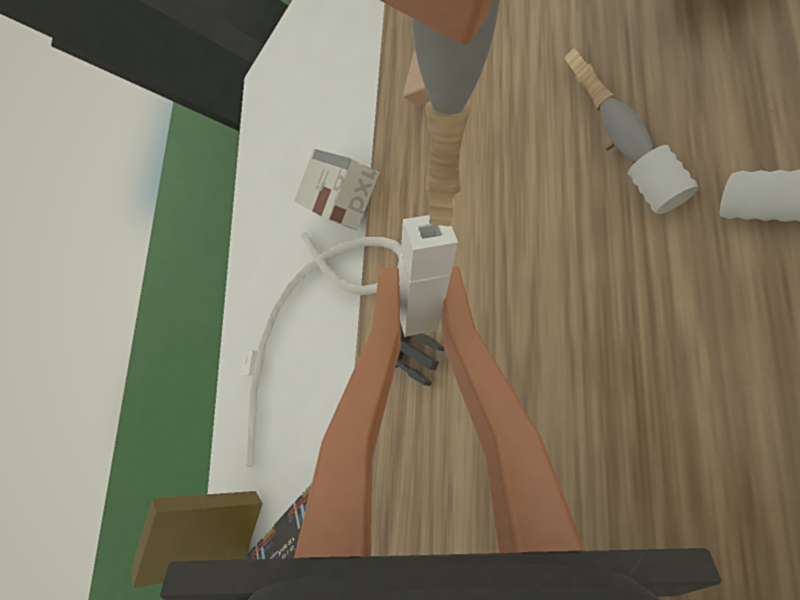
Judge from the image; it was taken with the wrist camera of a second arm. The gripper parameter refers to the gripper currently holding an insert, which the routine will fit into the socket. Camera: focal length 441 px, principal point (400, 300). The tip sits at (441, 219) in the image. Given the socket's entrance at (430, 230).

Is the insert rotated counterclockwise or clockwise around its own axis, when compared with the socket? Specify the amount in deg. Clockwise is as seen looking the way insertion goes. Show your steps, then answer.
Across its tip, its midline runs from (432, 218) to (449, 220)
Matched to the socket, that would run from (432, 221) to (449, 217)
So it's rolled about 24° clockwise
So: Clockwise, 24 degrees

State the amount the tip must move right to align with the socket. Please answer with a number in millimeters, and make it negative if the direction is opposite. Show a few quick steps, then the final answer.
Tip at (441, 219), socket at (430, 230)
Gap along the axis ≈ 8.2 mm
Pushed straight in, it lands at (437, 243)
Its miss has a component of 8.9 px right
Scale that way ≈ 4.07 px/mm
Offset = 8.9 / 4.07 = 2.2 mm
So: -2.2

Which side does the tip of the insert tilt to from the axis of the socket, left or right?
Right

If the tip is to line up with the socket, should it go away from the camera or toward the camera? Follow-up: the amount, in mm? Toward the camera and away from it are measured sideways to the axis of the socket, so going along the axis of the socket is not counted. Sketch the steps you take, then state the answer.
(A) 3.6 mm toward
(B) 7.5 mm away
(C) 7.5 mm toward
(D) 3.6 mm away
Tip at (441, 219), socket at (430, 230)
Gap along the axis ≈ 8.2 mm
Pushed straight in, it lands at (437, 243)
Its miss has a component of 11.2 px toward the camera
Scale that way ≈ 3.1 px/mm
Offset = 11.2 / 3.1 = 3.6 mm
So: D

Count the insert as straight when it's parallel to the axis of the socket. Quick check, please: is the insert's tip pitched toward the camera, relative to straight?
No

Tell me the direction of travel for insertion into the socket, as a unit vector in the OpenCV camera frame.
[-0.04, 0.54, 0.84]

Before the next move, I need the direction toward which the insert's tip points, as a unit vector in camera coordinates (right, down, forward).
[0.05, 0.37, 0.93]

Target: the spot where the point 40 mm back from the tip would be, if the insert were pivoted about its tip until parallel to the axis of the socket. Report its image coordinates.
(471, 37)
